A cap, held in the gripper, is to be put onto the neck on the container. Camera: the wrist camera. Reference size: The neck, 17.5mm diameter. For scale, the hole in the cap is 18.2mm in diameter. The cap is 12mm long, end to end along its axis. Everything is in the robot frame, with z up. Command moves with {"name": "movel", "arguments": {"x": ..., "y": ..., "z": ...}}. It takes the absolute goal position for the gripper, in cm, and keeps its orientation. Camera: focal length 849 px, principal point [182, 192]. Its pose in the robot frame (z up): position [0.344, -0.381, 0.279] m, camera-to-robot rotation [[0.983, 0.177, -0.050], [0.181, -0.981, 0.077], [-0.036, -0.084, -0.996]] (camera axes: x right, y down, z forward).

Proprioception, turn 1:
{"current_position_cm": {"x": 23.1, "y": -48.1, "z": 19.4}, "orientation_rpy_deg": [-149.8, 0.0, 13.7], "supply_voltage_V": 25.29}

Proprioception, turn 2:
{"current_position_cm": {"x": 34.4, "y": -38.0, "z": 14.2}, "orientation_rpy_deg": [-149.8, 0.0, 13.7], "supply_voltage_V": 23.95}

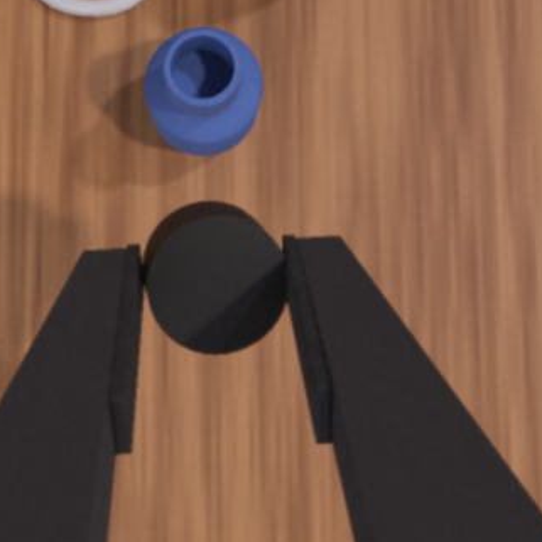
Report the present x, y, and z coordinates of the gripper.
{"x": 34.4, "y": -38.0, "z": 14.2}

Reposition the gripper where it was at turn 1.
{"name": "movel", "arguments": {"x": 23.1, "y": -48.1, "z": 19.4}}

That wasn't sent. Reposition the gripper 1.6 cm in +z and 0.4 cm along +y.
{"name": "movel", "arguments": {"x": 34.4, "y": -37.6, "z": 15.8}}

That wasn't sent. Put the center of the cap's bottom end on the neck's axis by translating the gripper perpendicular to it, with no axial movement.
{"name": "movel", "arguments": {"x": 33.5, "y": -33.7, "z": 14.2}}
